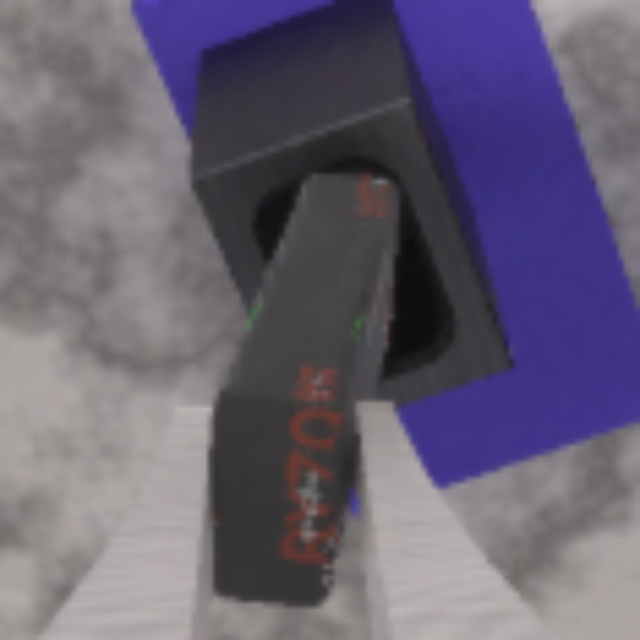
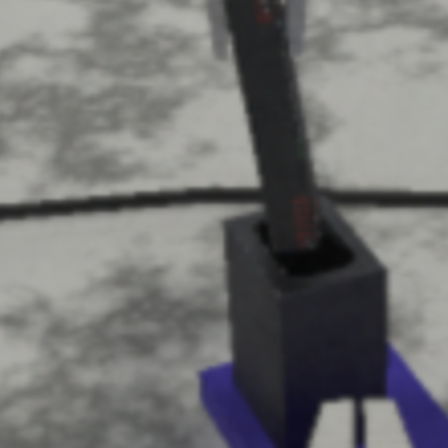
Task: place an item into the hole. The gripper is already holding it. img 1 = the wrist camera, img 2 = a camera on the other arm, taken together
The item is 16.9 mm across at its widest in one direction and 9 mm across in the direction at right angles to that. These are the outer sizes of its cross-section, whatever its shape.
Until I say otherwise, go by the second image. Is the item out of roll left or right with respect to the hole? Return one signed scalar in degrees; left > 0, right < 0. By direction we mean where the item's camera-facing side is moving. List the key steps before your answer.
Across its leading end, its midline runs from (277, 232) to (318, 227)
Matched to the hole, that would run from (278, 236) to (316, 223)
So it's rolled about 24° left
Answer: 24
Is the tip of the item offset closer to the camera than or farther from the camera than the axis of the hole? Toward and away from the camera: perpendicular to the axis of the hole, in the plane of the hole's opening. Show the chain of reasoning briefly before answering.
The second image: leading end at (297, 229), hole at (303, 242)
The first image: leading end at (346, 259), hole at (355, 276)
Let g be the gap along the axis, d the offset away from the second image's camera, and s the offset to the right in the second image
s ≈ -1.0 mm
In the second image it looks 2.5 mm out along the axis: 0.84 g + 0.54 d = 2.5
In the first image it looks -1.6 mm out along the axis: 0.4 g - 0.91 d + 0.11 s = -1.6
Solving: g = 1.5 mm, d = 2.3 mm
Answer: farther
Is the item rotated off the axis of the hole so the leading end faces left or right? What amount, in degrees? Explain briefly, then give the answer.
Leading end at (297, 229)
30 mm back along its center line: (270, 88)
If it were straight, that would be at (293, 90)
The difference has a component of 23.1 px left
At about 5.52 px/mm, that's 23.1 / 5.52 = 4.2 mm
Its tail end leans asin(4.2 / 30) = 8° that way, so its leading end points right
Answer: 8 deg right
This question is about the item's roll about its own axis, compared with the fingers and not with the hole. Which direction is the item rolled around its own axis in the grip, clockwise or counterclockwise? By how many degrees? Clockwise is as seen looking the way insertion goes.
5 deg clockwise
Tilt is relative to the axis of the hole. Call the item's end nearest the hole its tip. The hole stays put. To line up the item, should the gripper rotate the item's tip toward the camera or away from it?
Rotate the tip 3° away from the camera.
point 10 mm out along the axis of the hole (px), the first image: (360, 320)
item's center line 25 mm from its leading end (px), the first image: (316, 360)
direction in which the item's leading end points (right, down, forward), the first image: [0.14, -0.40, 0.90]
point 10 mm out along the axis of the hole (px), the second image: (302, 198)
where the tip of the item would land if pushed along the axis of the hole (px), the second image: (297, 236)
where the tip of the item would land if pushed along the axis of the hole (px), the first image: (346, 253)
